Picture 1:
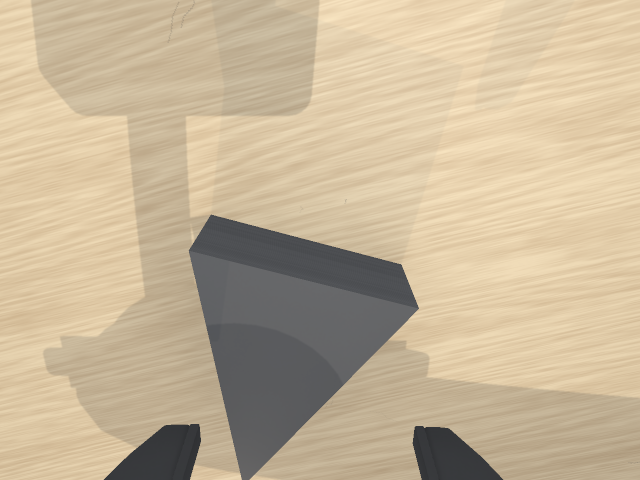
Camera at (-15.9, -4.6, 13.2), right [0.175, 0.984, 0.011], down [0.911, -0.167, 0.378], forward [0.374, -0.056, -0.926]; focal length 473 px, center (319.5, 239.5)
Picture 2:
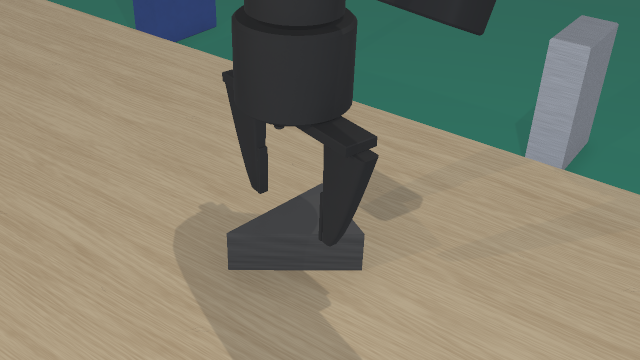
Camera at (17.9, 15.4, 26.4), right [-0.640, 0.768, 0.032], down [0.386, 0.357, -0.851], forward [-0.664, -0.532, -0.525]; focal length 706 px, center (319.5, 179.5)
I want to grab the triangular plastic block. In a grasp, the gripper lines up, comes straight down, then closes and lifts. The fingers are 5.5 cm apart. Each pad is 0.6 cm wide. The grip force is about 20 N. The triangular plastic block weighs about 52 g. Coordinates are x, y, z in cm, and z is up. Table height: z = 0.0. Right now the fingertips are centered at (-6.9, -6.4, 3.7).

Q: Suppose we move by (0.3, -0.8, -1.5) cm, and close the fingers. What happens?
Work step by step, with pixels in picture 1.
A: Open fingertips: (187, 402) and (375, 404)
Their height above the table: 2.2 cm
Way in: clear.
The fingers overlap it by 0.5 cm from their tips.
Width at the pads: 2.5 cm
Once gripped, the pads press on it about 20° from head-on.
Weight: about 52 g
Center of mass: (285, 330), 2.0 cm horizontally from the middle of where it's gripped
The pads can hold that.
Answer: It's held firmly, and lifts cleanly.
